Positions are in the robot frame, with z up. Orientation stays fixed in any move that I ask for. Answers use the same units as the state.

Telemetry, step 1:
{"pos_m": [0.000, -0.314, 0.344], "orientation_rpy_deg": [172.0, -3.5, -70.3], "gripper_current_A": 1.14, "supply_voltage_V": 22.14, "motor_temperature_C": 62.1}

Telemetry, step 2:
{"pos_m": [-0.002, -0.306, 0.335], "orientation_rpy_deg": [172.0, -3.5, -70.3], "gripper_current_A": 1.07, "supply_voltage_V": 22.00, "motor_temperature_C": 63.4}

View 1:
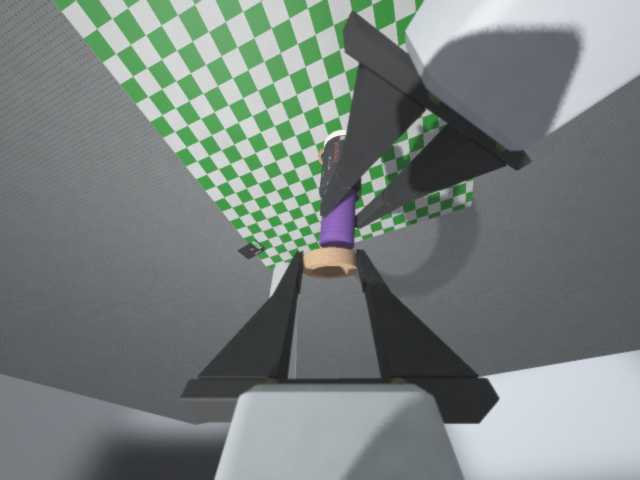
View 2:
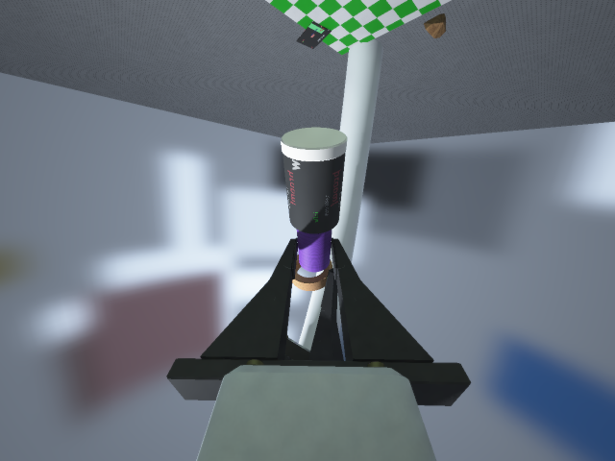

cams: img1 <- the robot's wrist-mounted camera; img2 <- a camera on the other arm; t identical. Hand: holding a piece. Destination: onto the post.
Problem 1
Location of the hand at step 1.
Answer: [0.000, -0.314, 0.344]
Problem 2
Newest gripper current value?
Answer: 1.07 A
